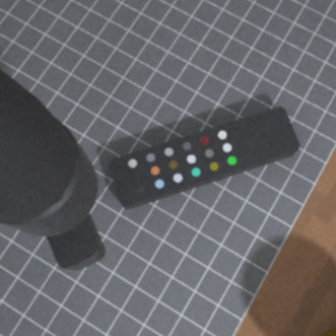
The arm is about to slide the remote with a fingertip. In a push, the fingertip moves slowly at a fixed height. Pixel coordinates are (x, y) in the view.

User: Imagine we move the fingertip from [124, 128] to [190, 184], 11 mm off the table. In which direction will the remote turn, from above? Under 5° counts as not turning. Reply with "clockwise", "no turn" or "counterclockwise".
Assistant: counterclockwise
